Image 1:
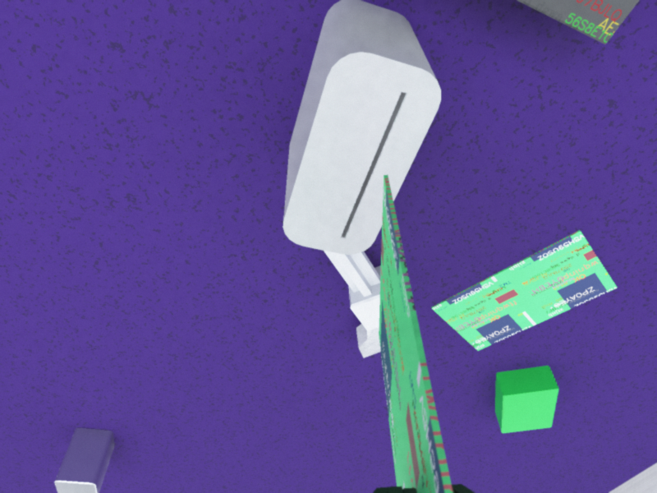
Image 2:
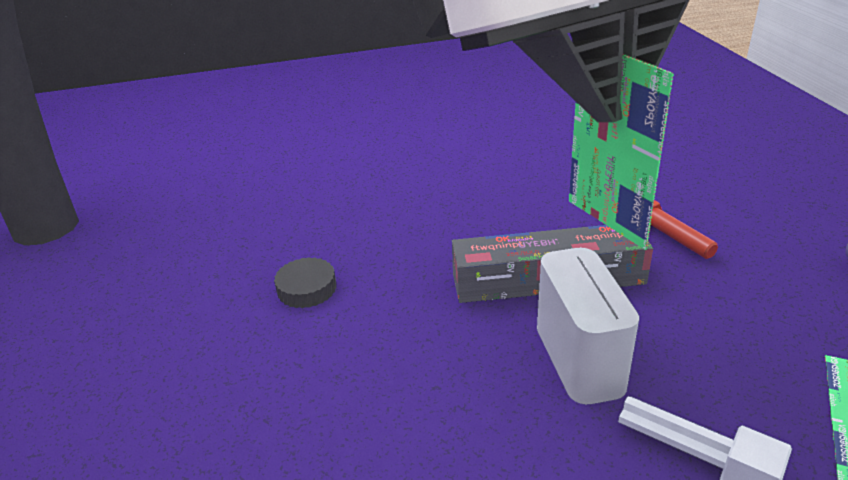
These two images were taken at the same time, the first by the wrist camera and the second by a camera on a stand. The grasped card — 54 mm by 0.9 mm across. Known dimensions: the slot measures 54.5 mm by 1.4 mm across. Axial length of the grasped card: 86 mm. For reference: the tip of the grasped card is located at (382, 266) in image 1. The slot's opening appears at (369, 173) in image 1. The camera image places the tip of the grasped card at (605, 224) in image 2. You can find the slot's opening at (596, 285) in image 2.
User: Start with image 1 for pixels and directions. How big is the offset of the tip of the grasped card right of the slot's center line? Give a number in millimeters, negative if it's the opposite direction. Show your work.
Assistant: Tip at (382, 266), slot at (369, 173)
Gap along the axis ≈ 40.2 mm
Pushed straight in, it lands at (368, 177)
Its miss has a component of 1.6 px left
Scale that way ≈ 3.21 px/mm
Offset = 1.6 / 3.21 = 0.5 mm
=> -0.5

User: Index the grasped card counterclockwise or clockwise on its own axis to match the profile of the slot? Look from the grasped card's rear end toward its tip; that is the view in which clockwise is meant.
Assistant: Clockwise

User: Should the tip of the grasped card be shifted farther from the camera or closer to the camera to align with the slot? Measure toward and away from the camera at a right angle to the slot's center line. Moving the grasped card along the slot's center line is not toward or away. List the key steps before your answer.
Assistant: Image 1: tip at (382, 266), slot at (369, 173)
Image 2: tip at (605, 224), slot at (596, 285)
Let g be the gap along the axis, d the offset away from image 1's camera, and s the offset to the right in image 1
s ≈ -0.5 mm
In image 1 it looks 23.1 mm out along the axis: 0.55 g + 0.83 d = 23.1
In image 2 it looks 30.9 mm out along the axis: 0.78 g - 0.36 d + 0.5 s = 30.9
Solving: g = 40.4 mm, d = 1.0 mm
=> Closer

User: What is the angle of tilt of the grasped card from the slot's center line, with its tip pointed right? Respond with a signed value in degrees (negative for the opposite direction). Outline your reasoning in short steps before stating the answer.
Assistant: Tip at (382, 266)
50 mm back along its center line: (412, 468)
If it were straight, that would be at (413, 469)
The difference has a component of 1.0 px left
At about 5.9 px/mm, that's 1.0 / 5.9 = 0.2 mm
Its rear end leans asin(0.2 / 50) = 0° that way
=> 0

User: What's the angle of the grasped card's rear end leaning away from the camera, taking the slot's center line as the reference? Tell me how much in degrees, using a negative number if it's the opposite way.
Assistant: -1
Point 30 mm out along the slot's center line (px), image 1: (379, 236)
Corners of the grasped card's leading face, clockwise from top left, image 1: (383, 179), (387, 179), (381, 331), (378, 331)
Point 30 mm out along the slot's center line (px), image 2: (602, 239)
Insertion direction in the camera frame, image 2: [0.06, 0.82, 0.58]
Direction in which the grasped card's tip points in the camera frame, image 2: [0.07, 0.82, 0.57]
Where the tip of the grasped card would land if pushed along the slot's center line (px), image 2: (597, 286)
